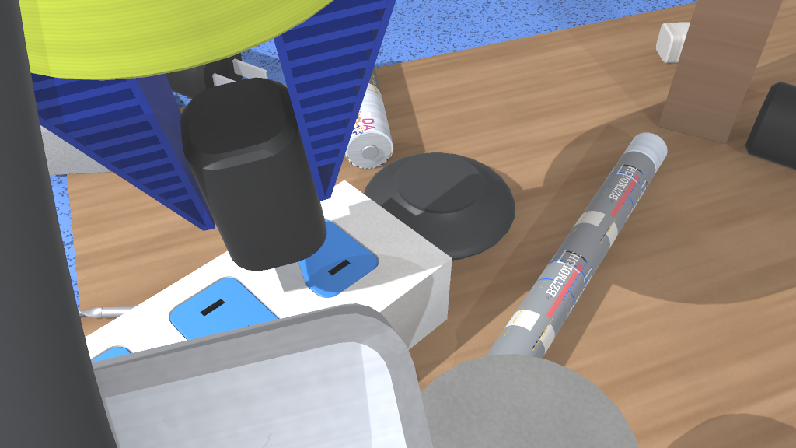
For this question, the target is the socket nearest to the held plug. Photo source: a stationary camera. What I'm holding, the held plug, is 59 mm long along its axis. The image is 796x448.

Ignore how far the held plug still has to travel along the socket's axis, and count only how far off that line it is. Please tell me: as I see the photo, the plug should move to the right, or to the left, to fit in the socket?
To the right
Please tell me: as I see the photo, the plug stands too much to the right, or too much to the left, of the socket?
Too much to the left
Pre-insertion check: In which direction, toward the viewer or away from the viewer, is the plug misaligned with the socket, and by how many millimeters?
Toward the viewer, 4.8 mm
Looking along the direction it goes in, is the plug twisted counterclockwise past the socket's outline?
No.
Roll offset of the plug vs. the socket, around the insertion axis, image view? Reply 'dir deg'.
cw 30
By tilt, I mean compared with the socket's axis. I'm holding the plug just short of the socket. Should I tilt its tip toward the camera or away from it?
Toward the camera.
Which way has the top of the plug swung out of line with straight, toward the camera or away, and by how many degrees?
Toward the camera, 5°
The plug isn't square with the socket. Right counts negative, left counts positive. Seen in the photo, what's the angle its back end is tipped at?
7°
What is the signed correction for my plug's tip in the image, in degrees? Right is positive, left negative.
-7°
